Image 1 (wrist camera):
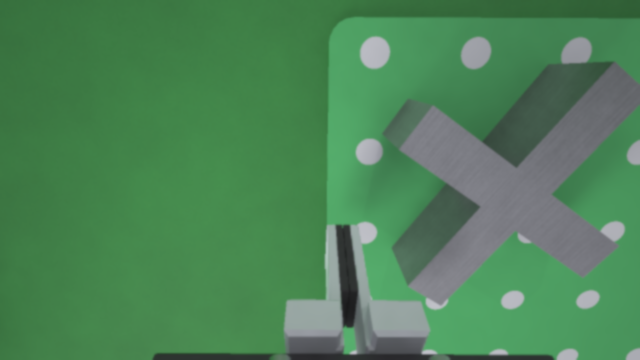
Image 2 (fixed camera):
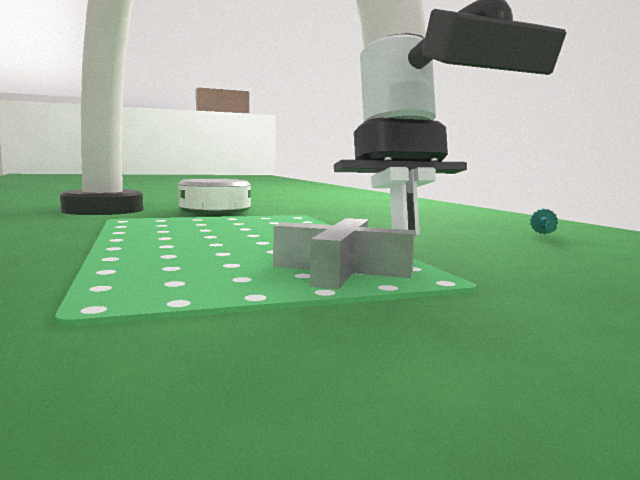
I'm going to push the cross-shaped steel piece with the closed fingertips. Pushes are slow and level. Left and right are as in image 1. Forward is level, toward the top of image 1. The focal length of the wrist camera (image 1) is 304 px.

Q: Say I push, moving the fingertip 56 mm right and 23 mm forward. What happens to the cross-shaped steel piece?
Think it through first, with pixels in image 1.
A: The push goes from [341, 242] to [500, 184].
In image 1, it goes mostly right.
The center of mass is at [493, 186]. Projected to the push's height, it's at [497, 188].
The push's line passes through the center of mass.
Pushing right, through the center of mass, slides it with almost no turn.
Answer: It slides along with almost no turn.

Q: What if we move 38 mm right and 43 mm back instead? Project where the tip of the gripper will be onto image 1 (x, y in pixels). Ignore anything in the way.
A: [429, 330]

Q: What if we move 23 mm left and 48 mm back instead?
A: [285, 341]

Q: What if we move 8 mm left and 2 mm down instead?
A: [319, 240]

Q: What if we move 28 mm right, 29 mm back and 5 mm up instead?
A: [411, 314]

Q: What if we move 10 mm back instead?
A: [340, 265]
